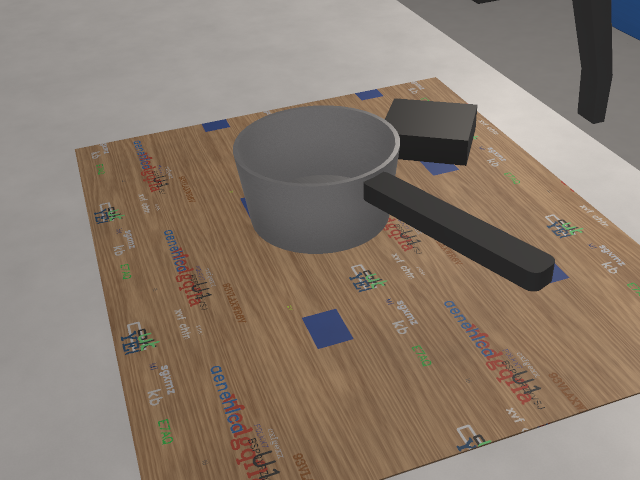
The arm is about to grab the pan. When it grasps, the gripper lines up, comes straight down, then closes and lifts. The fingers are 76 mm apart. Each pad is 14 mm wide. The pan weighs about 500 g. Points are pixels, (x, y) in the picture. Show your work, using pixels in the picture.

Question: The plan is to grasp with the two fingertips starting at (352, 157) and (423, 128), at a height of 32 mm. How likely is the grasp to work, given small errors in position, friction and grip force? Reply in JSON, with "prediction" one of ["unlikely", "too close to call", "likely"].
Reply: Way in: clear.
The fingers overlap it by 31 mm from their tips.
Width at the pads: 6 mm
Once gripped, the pads press on it about 5° from head-on.
Weight: about 500 g
Center of mass: (327, 190), 60 mm horizontally from the middle of where it's gripped
The pads can hold that.
Answer: {"prediction": "likely"}
